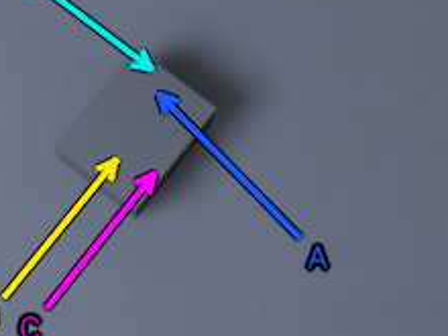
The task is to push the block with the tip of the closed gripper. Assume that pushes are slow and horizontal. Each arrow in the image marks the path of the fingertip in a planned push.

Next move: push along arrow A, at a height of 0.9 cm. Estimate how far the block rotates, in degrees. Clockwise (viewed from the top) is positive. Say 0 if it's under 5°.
-62
